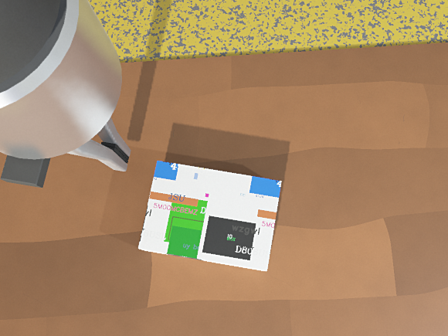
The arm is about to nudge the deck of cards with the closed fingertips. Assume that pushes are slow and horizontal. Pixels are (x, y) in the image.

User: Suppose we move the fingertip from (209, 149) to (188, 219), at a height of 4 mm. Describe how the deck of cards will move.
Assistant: It slides, and turns counterclockwise by about 35° (seen from above).
